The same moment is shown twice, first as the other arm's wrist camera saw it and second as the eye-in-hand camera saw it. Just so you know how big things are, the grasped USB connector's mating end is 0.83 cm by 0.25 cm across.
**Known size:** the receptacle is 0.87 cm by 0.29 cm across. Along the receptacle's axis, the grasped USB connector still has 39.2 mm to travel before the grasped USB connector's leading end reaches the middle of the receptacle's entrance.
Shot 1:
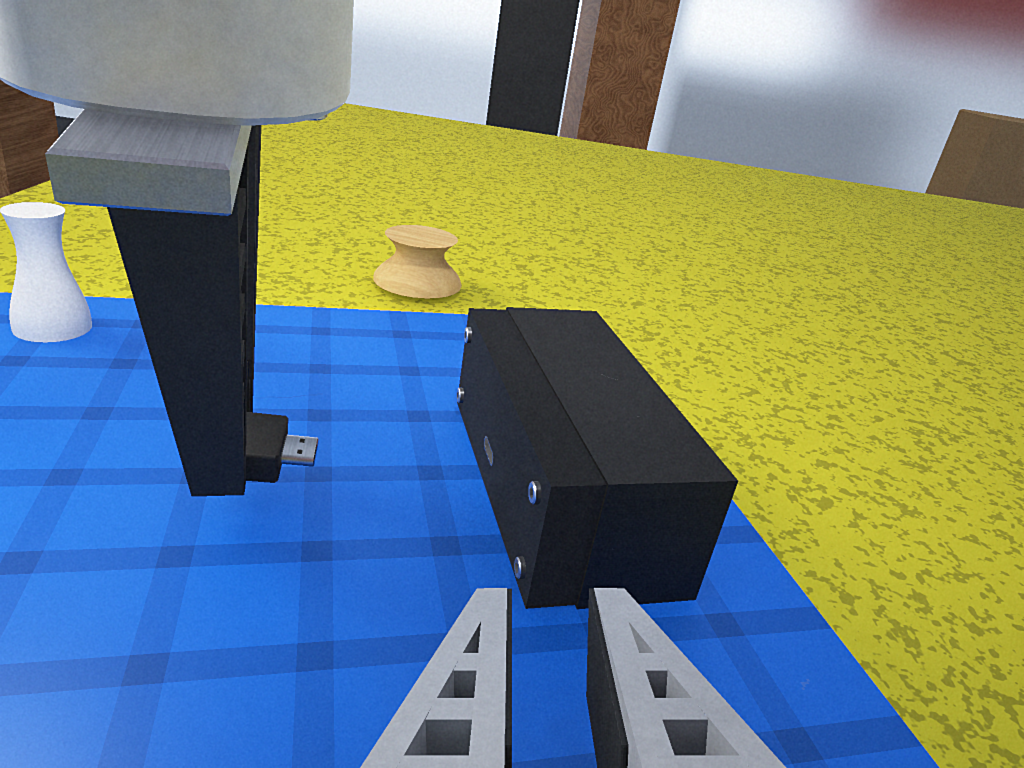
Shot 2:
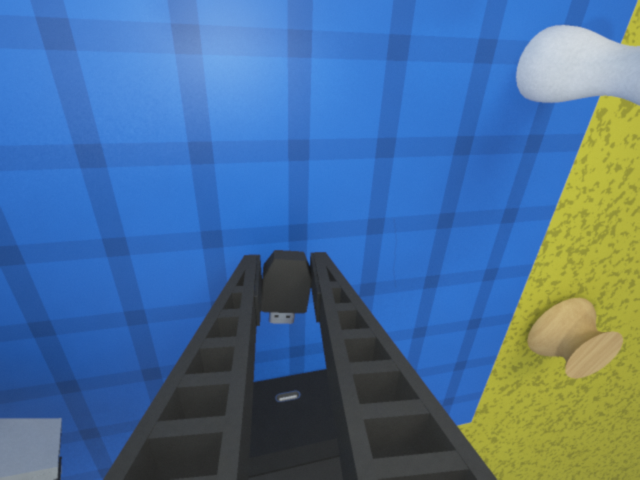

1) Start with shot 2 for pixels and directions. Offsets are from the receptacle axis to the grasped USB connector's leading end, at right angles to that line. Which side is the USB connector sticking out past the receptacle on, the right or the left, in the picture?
left

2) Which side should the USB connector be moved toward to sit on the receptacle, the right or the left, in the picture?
right

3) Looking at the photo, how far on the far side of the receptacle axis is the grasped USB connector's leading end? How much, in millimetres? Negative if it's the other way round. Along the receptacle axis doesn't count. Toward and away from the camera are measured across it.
-1.5

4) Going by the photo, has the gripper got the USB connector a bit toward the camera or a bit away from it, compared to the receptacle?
A bit toward the camera, 1.5 mm.

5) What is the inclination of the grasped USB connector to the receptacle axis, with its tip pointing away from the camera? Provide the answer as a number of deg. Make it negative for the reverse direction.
2

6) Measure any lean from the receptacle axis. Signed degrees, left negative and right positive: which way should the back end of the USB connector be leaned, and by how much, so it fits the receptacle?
-7°

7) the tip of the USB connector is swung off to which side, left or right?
left

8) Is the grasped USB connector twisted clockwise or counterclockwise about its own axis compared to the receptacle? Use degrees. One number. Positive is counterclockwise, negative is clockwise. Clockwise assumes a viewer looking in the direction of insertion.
-7

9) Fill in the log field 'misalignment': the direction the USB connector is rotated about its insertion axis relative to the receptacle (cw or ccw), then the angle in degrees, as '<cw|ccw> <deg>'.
cw 7

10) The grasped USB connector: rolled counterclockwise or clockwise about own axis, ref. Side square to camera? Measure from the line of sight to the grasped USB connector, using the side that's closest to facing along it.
counterclockwise
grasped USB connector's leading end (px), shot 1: [316, 451]
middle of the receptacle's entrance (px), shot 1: [488, 450]
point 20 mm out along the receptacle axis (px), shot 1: [403, 451]
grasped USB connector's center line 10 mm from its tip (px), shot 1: [268, 447]
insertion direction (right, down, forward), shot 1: [0.96, 0.01, 0.27]
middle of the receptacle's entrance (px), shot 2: [287, 396]
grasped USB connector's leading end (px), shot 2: [281, 321]
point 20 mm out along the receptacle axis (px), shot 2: [286, 359]
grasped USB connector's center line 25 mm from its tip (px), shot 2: [289, 257]
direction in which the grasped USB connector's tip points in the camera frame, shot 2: [-0.15, 0.85, 0.51]
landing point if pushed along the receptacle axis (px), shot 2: [284, 399]
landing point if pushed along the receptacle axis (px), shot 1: [490, 449]
